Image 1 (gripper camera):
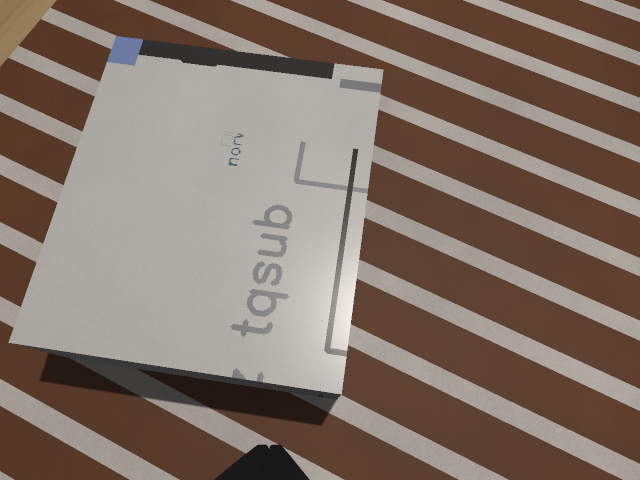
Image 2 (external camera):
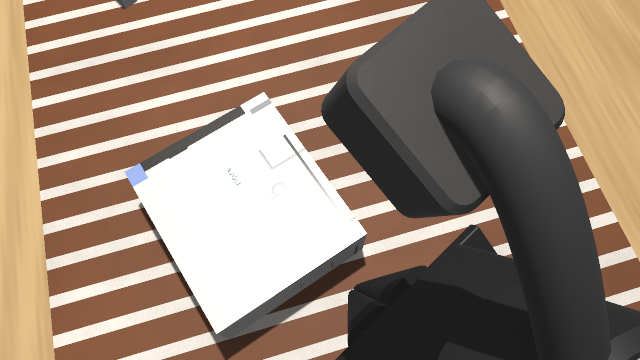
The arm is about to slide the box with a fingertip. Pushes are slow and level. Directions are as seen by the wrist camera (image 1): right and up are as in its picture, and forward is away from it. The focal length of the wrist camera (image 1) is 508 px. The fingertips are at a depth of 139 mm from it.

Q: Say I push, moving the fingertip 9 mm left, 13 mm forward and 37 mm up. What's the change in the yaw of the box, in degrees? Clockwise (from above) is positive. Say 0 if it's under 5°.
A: 0

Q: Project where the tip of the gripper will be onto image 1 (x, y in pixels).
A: [245, 309]

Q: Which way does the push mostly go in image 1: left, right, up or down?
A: up

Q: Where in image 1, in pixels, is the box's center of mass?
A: [225, 215]

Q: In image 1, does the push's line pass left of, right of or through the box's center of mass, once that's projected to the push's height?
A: Through it
